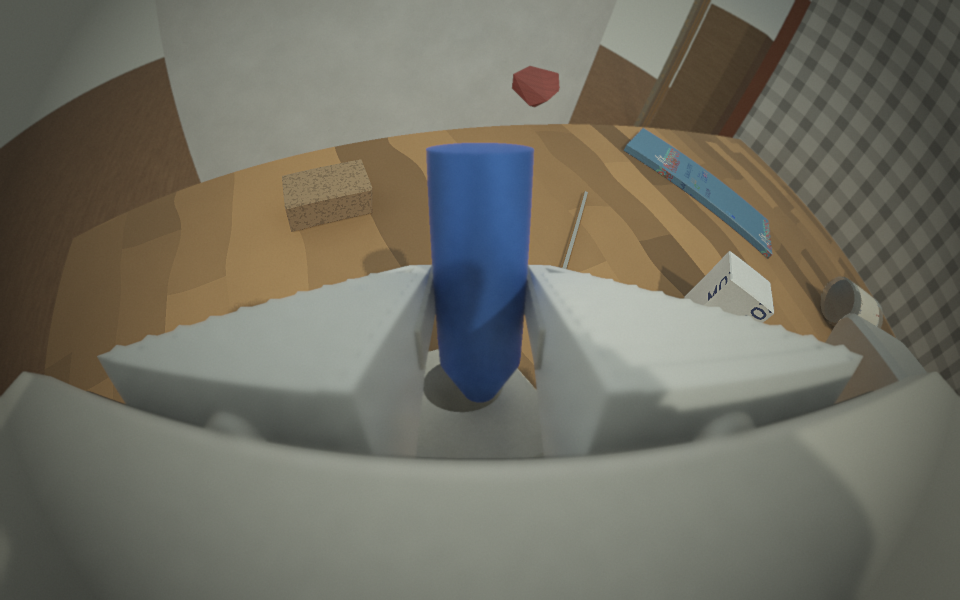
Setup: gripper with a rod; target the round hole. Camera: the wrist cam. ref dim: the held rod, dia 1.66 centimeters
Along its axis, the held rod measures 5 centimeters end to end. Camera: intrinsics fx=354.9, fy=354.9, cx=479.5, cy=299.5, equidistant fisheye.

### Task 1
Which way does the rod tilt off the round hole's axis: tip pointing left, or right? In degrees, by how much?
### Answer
left, 1°

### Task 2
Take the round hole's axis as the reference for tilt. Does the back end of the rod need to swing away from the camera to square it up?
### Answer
Yes

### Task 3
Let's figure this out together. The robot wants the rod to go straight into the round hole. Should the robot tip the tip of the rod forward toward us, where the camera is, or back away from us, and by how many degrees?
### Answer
Forward toward us, 2 degrees.
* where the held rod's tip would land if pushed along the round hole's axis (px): (479, 391)

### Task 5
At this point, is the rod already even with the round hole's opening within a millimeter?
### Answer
yes

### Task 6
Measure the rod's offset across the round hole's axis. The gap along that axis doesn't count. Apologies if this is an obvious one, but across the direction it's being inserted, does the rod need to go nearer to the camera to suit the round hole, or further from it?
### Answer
further

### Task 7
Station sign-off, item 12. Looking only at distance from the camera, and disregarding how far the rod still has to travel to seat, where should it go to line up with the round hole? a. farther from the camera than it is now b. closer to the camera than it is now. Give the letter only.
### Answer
a
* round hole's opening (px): (462, 383)
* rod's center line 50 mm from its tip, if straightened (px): (476, 149)
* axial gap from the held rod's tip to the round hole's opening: 0 mm
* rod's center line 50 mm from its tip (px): (479, 150)
